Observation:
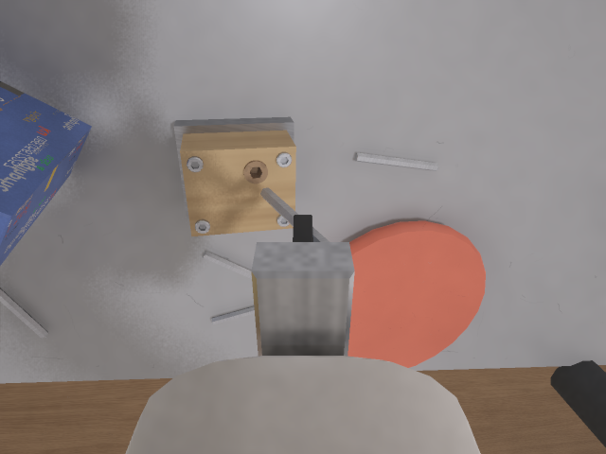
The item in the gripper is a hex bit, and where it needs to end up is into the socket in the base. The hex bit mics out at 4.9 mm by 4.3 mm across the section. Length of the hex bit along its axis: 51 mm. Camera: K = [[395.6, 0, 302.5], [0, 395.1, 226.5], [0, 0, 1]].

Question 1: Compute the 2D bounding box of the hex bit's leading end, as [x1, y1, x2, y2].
[260, 187, 270, 197]

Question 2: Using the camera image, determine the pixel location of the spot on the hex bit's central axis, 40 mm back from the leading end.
(311, 234)

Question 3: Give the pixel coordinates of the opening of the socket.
(256, 172)

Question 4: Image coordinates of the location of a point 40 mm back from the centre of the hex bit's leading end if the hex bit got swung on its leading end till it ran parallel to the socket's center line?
(280, 244)

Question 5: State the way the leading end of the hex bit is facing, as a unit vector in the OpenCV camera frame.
[-0.45, -0.41, 0.79]

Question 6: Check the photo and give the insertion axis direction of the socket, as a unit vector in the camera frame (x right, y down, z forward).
[-0.20, -0.49, 0.85]

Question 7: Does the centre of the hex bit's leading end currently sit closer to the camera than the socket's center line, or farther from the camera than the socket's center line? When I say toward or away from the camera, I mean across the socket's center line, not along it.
farther

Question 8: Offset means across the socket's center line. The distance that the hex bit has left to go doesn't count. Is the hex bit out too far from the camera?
Yes

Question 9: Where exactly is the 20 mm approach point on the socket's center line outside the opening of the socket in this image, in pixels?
(261, 192)

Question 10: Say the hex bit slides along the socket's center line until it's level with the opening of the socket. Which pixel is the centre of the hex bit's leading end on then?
(261, 177)

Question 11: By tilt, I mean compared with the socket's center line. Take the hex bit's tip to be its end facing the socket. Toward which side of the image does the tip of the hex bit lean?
Left

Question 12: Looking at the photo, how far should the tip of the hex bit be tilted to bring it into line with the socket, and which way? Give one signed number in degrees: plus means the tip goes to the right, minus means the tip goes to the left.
15°
